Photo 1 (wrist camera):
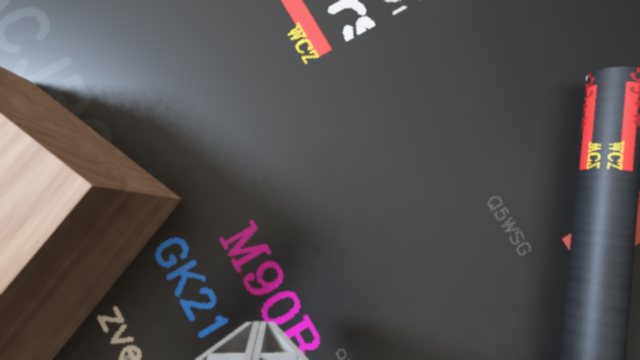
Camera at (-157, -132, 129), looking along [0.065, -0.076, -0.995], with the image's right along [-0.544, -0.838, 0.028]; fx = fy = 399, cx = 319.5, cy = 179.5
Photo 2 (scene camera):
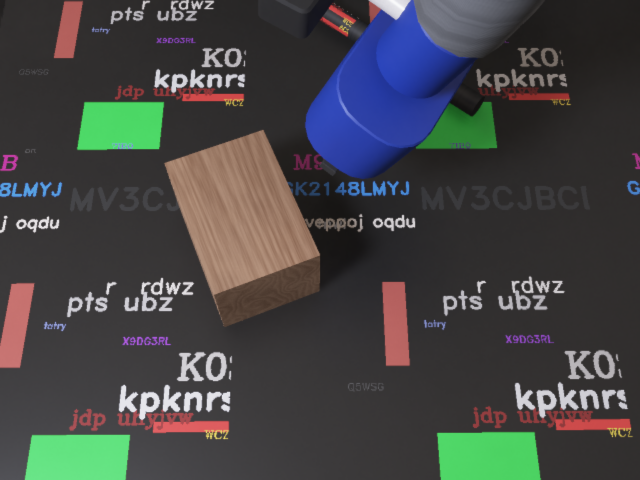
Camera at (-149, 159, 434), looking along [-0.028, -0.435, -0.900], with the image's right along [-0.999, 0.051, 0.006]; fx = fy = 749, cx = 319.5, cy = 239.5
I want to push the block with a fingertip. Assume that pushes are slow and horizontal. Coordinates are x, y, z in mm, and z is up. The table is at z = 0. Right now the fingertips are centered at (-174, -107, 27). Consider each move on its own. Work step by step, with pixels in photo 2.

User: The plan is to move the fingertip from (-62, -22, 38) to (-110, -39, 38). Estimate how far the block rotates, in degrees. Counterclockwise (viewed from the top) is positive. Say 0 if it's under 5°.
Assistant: Center of mass: (243, 228)
Path: (149, 264) to (232, 234)
Looking along the push, its line passes 7 mm right of the center of mass.
Pushing on the right turns it counterclockwise.
Answer: 20

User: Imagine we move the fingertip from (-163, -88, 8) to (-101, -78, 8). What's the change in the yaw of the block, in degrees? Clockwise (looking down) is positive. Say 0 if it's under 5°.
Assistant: Center of mass: (243, 228)
Path: (318, 183) to (223, 200)
Looking along the push, its line passes 32 mm right of the center of mass.
Pushing on the right turns it counterclockwise.
Answer: -21

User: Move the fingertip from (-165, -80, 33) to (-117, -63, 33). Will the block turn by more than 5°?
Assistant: Center of mass: (243, 228)
Path: (321, 174) to (244, 201)
Looking along the push, its line passes 14 mm right of the center of mass.
Pushing on the right turns it counterclockwise.
Answer: Yes
